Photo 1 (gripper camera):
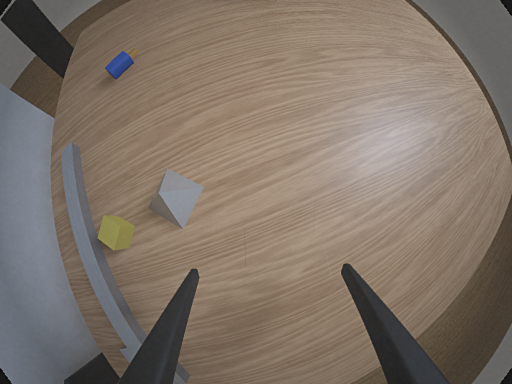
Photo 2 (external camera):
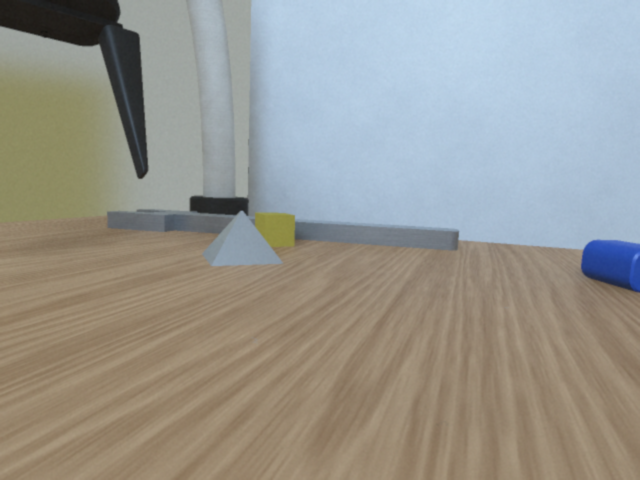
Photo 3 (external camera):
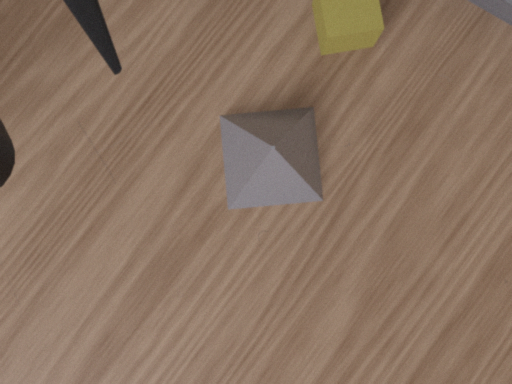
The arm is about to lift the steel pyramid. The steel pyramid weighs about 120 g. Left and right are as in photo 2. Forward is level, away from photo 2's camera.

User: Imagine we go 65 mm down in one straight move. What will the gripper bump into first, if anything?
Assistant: The table
